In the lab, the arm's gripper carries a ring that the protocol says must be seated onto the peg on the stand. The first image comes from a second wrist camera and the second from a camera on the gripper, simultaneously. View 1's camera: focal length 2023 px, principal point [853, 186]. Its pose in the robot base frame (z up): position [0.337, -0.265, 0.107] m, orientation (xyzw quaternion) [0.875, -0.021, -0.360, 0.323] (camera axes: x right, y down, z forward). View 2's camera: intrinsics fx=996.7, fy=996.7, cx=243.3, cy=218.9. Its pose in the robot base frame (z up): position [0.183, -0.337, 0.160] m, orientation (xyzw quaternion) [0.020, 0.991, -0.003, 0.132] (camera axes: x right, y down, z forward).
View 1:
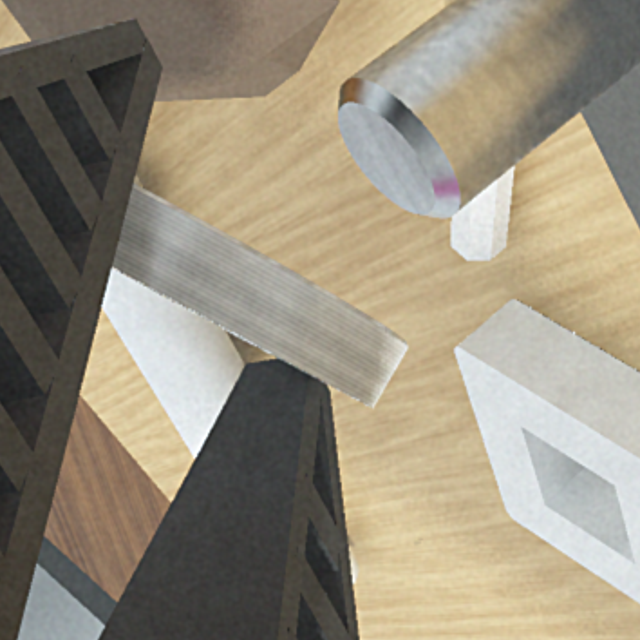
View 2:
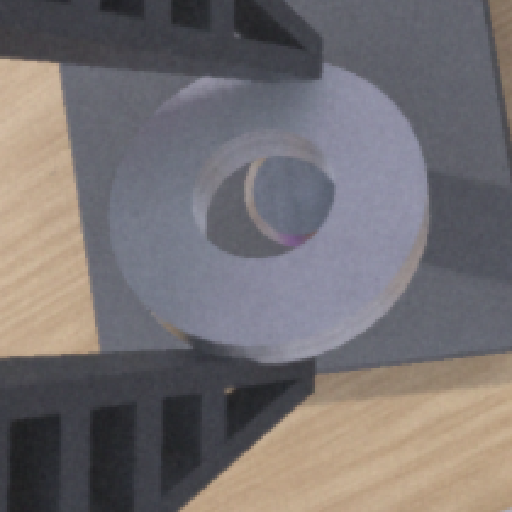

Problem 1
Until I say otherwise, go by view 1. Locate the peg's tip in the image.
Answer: [386, 159]
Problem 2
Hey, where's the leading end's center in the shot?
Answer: [216, 238]
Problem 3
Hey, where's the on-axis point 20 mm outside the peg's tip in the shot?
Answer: [184, 316]
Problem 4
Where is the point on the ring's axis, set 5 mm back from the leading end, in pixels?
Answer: [180, 297]
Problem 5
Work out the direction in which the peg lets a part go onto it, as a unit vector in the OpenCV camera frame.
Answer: [0.62, -0.58, 0.53]
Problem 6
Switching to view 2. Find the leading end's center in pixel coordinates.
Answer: [273, 216]
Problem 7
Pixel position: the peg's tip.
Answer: [296, 190]
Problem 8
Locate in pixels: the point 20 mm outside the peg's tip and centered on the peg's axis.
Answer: [253, 185]
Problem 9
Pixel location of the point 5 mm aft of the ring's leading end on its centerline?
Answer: [263, 194]
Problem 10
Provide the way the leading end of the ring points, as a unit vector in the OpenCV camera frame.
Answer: [0.21, 0.44, 0.87]
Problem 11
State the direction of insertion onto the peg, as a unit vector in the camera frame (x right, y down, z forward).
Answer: [0.26, 0.00, 0.97]
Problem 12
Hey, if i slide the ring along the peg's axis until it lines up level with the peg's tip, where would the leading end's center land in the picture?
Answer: [302, 216]
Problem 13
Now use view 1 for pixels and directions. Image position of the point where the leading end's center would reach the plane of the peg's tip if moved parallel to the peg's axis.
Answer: [365, 125]
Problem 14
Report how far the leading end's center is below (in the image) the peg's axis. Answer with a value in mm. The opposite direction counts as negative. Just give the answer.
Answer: -3.0
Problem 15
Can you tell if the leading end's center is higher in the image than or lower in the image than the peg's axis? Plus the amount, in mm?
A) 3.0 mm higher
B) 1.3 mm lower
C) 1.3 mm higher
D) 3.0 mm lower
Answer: A
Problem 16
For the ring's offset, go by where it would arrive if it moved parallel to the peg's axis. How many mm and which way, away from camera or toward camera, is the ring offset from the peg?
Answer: 1.1 mm toward the camera.
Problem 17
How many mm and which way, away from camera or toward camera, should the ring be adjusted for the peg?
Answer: 1.1 mm away from the camera.
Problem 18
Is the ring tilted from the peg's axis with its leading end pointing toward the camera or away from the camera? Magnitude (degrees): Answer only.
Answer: 16° toward
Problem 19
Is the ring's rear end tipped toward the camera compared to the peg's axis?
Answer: No
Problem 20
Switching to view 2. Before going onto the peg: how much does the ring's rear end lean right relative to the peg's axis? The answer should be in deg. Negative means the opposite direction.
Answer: 1
